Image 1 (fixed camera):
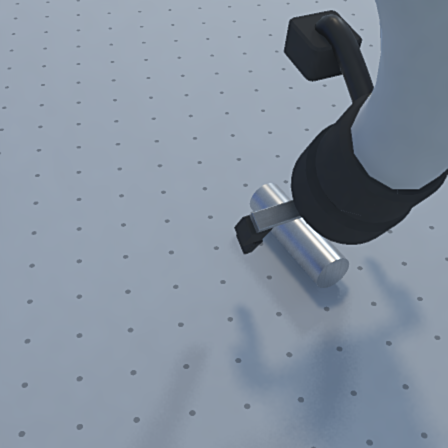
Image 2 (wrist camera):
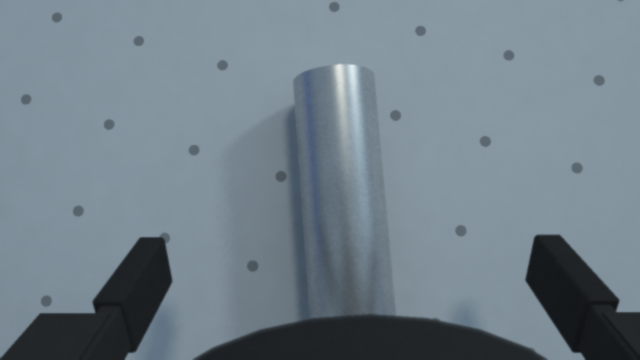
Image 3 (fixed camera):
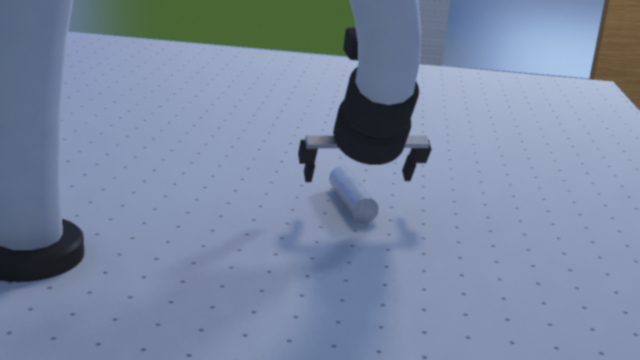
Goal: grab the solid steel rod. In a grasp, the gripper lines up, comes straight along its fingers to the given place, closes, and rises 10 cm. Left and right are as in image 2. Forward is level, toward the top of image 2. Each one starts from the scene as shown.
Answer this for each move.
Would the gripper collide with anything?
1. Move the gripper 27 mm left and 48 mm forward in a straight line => No
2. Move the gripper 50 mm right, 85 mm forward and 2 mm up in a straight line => No
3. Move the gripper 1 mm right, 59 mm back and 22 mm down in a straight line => No
